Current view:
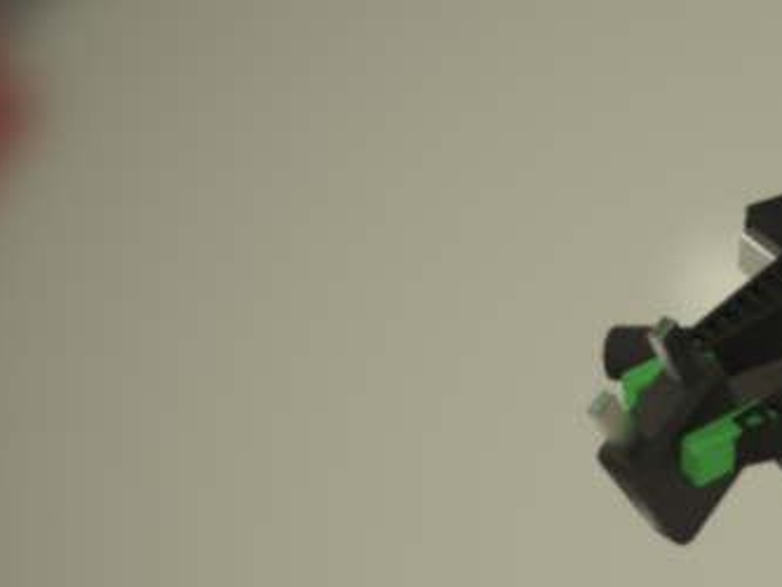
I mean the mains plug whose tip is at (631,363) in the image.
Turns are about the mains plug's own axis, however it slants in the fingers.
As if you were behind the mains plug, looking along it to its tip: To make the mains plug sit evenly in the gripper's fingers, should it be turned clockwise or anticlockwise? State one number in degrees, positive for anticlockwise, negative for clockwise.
16.5
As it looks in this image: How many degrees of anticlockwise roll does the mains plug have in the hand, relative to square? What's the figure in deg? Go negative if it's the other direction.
16.5
